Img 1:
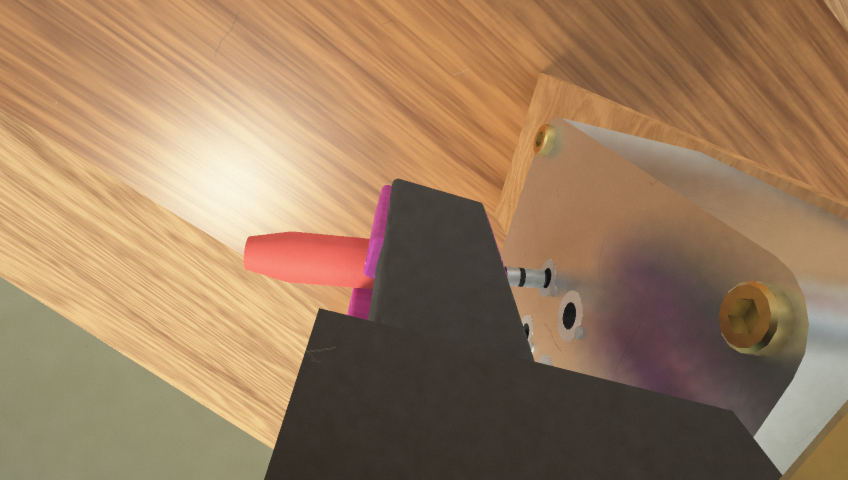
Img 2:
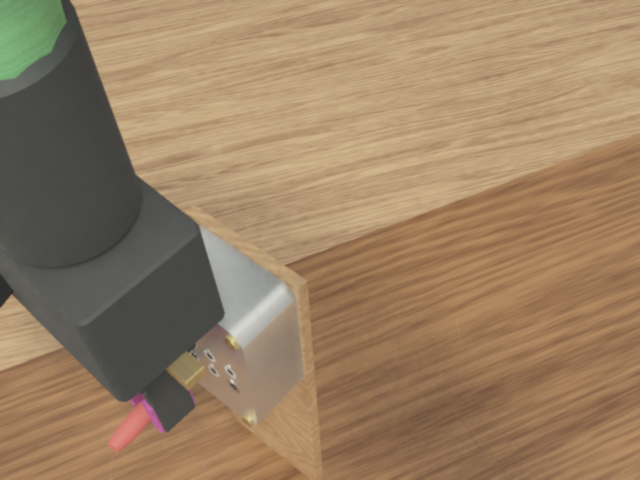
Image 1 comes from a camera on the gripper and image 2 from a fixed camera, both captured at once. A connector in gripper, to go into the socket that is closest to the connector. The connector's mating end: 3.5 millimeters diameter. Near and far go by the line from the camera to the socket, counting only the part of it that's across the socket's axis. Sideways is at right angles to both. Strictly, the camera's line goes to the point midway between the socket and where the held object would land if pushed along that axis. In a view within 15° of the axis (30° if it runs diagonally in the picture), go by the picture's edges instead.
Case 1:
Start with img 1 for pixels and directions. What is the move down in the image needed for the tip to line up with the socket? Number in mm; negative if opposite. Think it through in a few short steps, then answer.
Tip at x=544, y=279, socket at x=546, y=278
Gap along the axis ≈ 0.3 mm
Pushed straight in, it lands at x=545, y=279
Its miss has a component of 1.7 px down in the image
Scale that way ≈ 5.38 px/mm
Offset = 1.7 / 5.38 = 0.3 mm
So: -0.3

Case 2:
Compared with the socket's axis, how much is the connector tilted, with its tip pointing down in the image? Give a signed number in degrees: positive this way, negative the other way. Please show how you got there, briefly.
Tip at x=544, y=279
50 mm back along its center line: x=269, y=254
If it were straight, that would be at x=270, y=228
The difference has a component of 26.5 px down in the image
At about 5.83 px/mm, that's 26.5 / 5.83 = 4.5 mm
Its rear end leans asin(4.5 / 50) = 5° that way, so its tip points up in the image
So: -5

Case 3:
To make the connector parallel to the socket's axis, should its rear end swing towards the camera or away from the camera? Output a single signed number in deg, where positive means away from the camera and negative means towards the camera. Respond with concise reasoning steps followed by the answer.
If it were straight, the connector would be seen about 66° from end-on
It's seen about 69° from end-on
Its rear end leans 69 - 66 = 3° away from the camera, so its tip points towards the camera
So: -3

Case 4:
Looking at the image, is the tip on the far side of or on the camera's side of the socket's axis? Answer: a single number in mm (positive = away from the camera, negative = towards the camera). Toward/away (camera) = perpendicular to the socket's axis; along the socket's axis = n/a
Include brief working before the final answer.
Img 1: tip at x=544, y=279, socket at x=546, y=278
Img 2: tip at x=194, y=357, socket at x=194, y=355
Let g be the gap along the axis, d the offset away from img 1's camera, and s the offset downward in img 1
s ≈ 0.3 mm
In img 1 it looks 0.4 mm out along the axis: 0.91 g + 0.4 d = 0.4
In img 2 it looks 0.5 mm across the axis (down is positive): 0.82 d + 0.58 s = 0.5
Solving: g = 0.3 mm, d = 0.4 mm
So: 0.4

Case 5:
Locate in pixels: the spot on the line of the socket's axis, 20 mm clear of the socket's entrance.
x=443, y=258

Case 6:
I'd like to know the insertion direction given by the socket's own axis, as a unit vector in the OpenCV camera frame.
[0.97, 0.19, 0.17]

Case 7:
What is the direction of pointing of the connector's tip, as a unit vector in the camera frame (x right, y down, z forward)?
[0.99, 0.10, 0.13]

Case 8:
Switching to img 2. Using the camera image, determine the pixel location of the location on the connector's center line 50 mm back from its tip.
x=118, y=441

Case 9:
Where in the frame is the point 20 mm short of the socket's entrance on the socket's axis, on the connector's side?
x=161, y=385

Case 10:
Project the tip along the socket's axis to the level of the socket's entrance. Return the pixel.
x=194, y=356
